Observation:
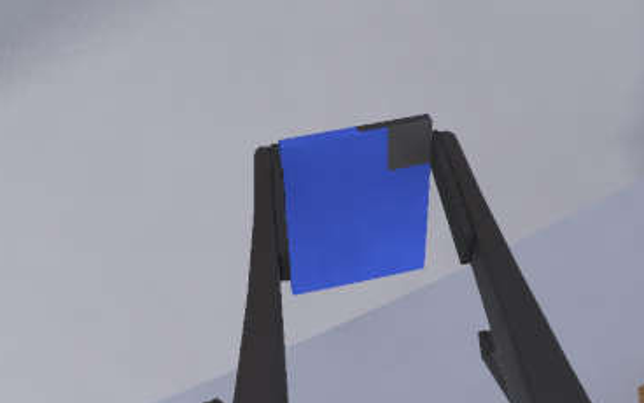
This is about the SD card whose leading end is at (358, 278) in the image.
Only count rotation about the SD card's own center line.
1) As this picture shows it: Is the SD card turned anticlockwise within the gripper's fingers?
Yes
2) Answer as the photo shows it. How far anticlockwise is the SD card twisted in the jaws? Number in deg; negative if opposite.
9
